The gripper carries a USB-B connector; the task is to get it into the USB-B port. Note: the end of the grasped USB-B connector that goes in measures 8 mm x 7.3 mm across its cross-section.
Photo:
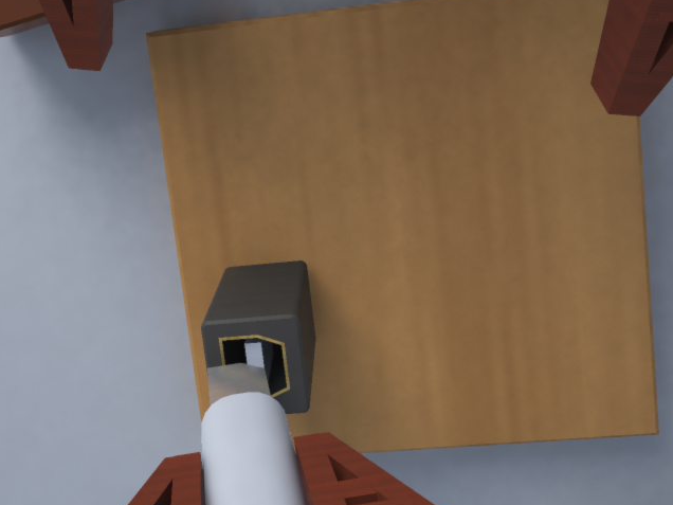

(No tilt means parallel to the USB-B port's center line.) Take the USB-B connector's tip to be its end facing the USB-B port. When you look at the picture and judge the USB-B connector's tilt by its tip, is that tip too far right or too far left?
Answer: The tip is too far left.
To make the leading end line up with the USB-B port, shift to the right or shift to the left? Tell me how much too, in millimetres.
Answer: 1.3 mm right
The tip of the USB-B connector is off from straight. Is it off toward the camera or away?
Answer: away
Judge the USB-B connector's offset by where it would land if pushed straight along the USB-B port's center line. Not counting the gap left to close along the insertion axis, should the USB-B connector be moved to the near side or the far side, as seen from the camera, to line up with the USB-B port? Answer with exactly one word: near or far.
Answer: near
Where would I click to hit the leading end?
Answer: [239, 391]
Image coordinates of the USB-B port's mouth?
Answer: [255, 368]
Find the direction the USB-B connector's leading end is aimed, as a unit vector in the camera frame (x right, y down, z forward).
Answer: [-0.08, -0.16, 0.98]
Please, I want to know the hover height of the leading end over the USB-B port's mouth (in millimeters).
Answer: 2.7
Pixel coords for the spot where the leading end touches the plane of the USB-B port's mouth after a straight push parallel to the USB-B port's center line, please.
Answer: [241, 382]
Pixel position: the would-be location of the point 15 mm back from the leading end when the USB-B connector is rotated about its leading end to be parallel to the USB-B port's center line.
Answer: [223, 450]
